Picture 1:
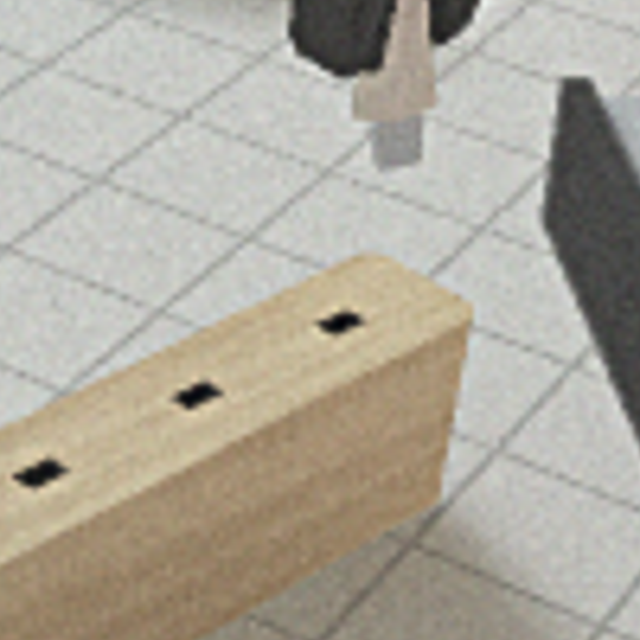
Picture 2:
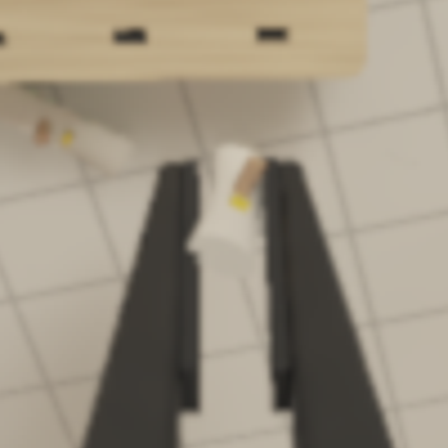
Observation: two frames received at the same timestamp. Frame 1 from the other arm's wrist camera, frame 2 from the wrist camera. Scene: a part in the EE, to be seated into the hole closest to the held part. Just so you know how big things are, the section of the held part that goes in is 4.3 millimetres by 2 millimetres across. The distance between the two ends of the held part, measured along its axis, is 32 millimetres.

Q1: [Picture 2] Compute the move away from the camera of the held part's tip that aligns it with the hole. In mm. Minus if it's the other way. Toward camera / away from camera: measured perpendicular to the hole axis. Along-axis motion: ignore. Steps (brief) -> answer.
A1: Picture 2: leading end at (247, 149), hole at (272, 34)
Picture 1: leading end at (396, 163), hole at (340, 322)
Let g be the gap along the axis, d the offset away from picture 2's camera, and s the offset to the right in picture 2
s ≈ -3.5 mm
In picture 2 it looks 15.3 mm out along the axis: 0.46 g + 0.89 d + 0.01 s = 15.3
In picture 1 it looks 15.5 mm out along the axis: 0.85 g - 0.31 d + 0.43 s = 15.5
Solving: g = 22.1 mm, d = 5.8 mm
So: -5.8
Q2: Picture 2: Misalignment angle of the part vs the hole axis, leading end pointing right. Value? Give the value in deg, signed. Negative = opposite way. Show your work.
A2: Leading end at (247, 149)
30 mm back along its center line: (224, 247)
If it were straight, that would be at (245, 279)
The difference has a component of 20.7 px left
At about 8.44 px/mm, that's 20.7 / 8.44 = 2.5 mm
Its rear end leans asin(2.5 / 30) = 5° that way, so its leading end points right
So: 5
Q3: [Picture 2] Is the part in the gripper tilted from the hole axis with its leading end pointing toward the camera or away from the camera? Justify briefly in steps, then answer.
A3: If it were straight, the part would be seen about 31° from end-on
It's seen about 23° from end-on
Its rear end leans 31 - 23 = 8° toward the camera, so its leading end points away from the camera
So: away
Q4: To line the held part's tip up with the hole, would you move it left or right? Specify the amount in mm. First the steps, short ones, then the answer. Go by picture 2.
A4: Leading end at (247, 149), hole at (272, 34)
Gap along the axis ≈ 22.2 mm
Pushed straight in, it lands at (248, 70)
Its miss has a component of 24.2 px left
Scale that way ≈ 6.87 px/mm
Offset = 24.2 / 6.87 = 3.5 mm
So: right, 3.5 mm
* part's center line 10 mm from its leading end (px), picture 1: (393, 66)
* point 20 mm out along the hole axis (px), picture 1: (369, 147)
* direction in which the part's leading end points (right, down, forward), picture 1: [0.10, 0.90, 0.42]
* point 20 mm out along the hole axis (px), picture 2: (273, 102)
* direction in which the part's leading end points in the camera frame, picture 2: [0.12, -0.43, 0.89]
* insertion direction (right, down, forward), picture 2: [0.03, -0.56, 0.83]
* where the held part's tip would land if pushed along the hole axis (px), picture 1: (363, 362)
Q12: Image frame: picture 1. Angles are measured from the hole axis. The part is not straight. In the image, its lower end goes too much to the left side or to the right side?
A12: right
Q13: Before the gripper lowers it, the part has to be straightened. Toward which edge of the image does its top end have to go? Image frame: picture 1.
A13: Right
